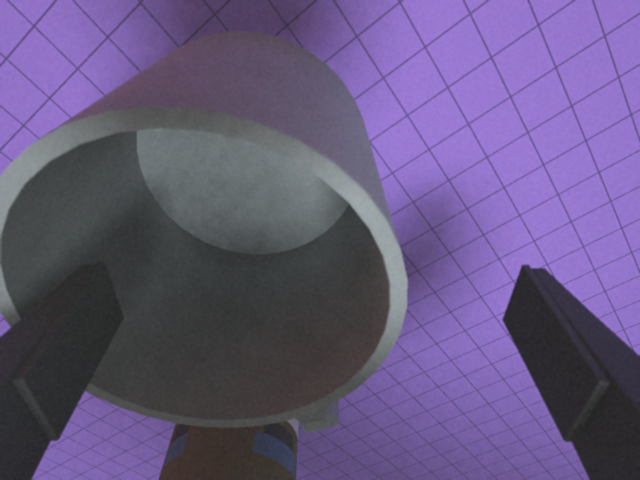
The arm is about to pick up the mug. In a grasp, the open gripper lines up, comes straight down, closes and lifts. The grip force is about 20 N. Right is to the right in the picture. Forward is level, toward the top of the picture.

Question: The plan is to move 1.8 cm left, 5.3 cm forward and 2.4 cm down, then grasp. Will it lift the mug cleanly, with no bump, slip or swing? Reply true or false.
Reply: false
